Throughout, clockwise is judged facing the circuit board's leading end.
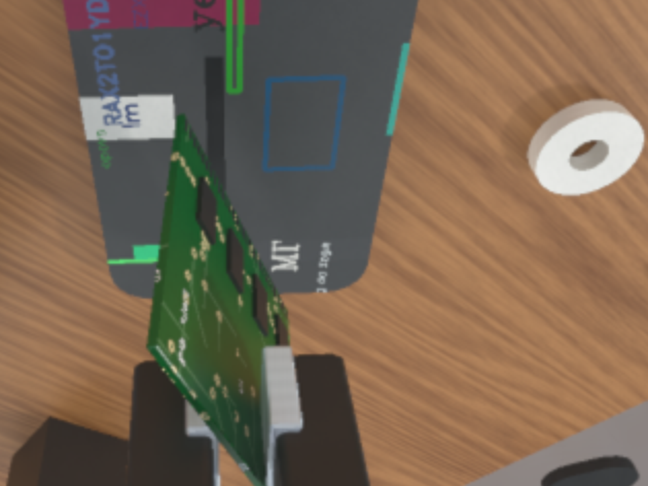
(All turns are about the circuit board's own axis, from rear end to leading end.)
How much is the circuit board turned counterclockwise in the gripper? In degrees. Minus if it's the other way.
-22

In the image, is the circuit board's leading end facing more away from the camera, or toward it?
Away
